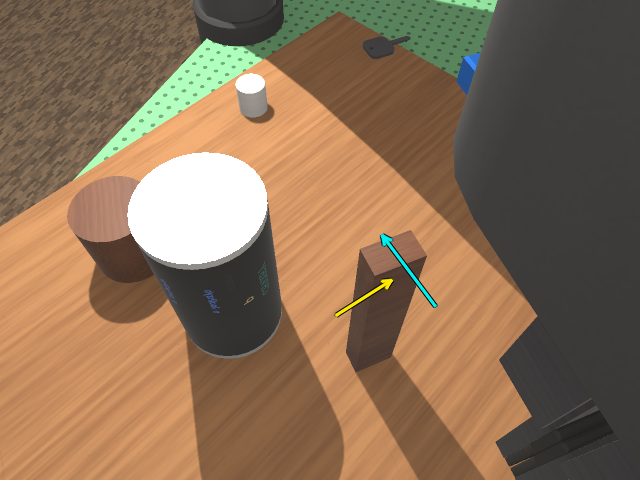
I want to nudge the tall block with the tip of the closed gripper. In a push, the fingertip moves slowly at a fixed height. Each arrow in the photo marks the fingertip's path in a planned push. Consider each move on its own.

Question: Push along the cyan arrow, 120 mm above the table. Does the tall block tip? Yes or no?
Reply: Yes

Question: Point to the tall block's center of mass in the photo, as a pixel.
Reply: [378, 313]

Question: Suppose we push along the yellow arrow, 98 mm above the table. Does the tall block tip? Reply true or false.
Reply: true
